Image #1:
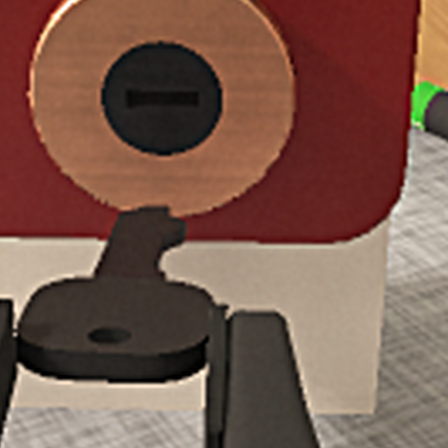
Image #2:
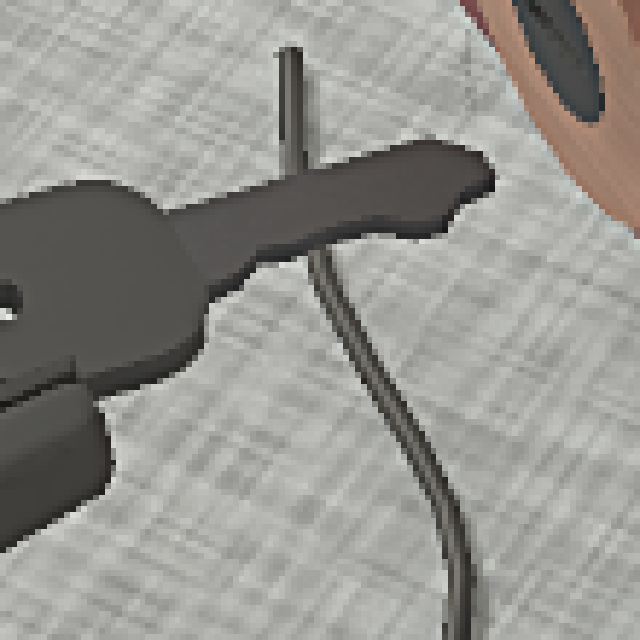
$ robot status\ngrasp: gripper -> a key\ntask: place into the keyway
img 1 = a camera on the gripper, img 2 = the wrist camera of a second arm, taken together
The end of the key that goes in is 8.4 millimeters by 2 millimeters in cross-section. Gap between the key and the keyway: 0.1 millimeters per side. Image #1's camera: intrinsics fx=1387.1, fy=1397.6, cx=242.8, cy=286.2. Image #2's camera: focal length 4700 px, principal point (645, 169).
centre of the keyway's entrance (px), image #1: (162, 99)
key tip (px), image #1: (158, 213)
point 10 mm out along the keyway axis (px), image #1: (157, 135)
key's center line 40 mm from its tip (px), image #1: (107, 355)
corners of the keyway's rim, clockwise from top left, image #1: (125, 90), (198, 91), (198, 109), (125, 107)
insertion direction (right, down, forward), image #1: [0.01, -0.51, 0.86]
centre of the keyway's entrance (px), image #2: (555, 34)
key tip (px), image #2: (488, 172)
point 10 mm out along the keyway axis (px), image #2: (434, 88)
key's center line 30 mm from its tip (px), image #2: (112, 281)
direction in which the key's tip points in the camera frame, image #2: [0.89, -0.26, 0.38]
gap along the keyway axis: 6 mm
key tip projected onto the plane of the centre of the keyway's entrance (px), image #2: (562, 138)
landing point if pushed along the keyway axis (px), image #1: (161, 189)
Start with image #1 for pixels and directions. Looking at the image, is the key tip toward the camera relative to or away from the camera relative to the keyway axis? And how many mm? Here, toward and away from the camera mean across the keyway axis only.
away, 12 mm
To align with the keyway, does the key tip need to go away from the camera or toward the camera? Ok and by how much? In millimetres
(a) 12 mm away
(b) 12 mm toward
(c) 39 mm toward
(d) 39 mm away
b
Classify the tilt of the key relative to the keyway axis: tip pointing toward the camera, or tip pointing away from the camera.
away
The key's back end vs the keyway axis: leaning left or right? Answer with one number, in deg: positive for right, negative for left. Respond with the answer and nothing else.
-4
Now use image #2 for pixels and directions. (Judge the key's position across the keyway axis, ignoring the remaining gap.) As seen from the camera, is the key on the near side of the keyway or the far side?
far
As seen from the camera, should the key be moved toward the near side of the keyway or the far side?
near
